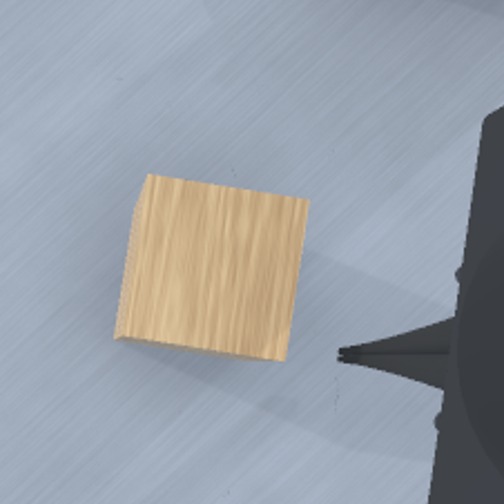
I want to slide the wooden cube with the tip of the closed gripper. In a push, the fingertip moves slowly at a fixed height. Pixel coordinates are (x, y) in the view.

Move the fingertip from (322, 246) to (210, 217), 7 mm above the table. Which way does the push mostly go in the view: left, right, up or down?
left

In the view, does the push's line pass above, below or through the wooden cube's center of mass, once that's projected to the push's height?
Above it

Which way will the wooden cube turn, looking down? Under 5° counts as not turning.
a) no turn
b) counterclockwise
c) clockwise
b
